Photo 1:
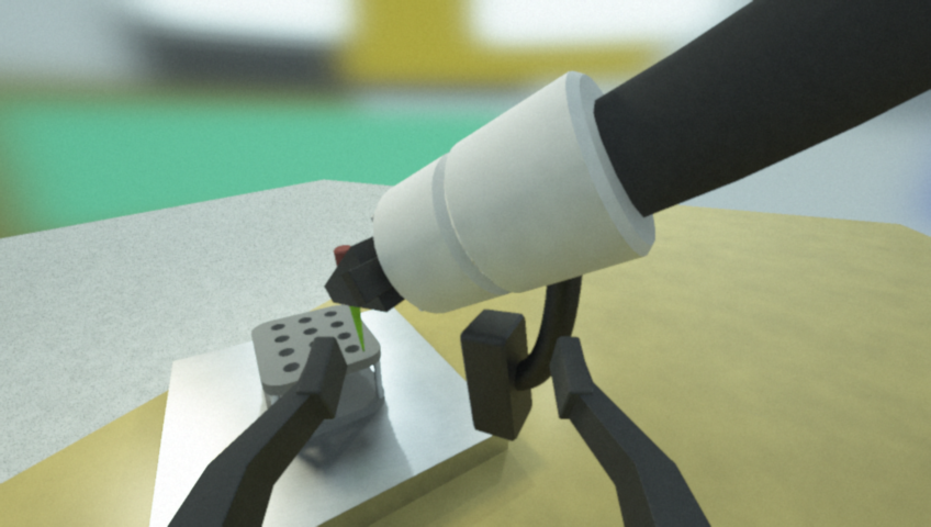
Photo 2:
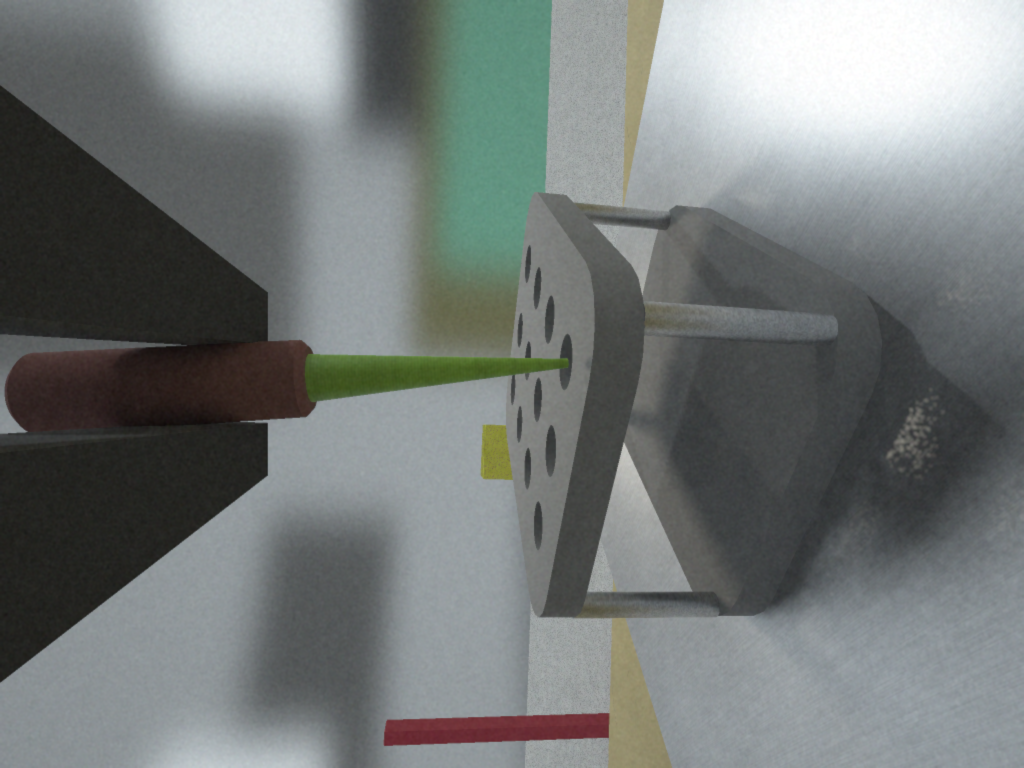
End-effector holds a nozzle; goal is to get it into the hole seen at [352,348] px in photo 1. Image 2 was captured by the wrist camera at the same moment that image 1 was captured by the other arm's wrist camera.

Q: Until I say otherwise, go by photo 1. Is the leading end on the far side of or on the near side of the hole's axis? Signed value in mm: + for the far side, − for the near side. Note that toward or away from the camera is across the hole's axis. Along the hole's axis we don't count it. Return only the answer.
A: -8.4
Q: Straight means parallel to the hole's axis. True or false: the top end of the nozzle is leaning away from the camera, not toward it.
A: False
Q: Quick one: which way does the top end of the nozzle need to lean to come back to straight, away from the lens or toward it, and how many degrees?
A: Away from the lens, 4.6°
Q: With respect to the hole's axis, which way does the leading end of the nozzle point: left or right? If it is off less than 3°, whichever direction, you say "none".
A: right
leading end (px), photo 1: (363, 351)
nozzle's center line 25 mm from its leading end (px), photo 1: (357, 319)
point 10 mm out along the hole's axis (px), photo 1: (350, 335)
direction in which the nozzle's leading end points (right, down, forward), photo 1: [0.04, 0.89, 0.45]
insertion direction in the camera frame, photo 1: [-0.01, 0.93, 0.36]
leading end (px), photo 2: (567, 363)
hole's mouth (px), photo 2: (565, 362)
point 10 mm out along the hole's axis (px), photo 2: (507, 358)
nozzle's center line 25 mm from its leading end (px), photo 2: (398, 373)
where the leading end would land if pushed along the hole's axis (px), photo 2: (581, 363)
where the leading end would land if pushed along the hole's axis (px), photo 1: (364, 354)
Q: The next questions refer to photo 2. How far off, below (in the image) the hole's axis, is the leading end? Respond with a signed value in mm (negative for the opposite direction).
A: 0.2
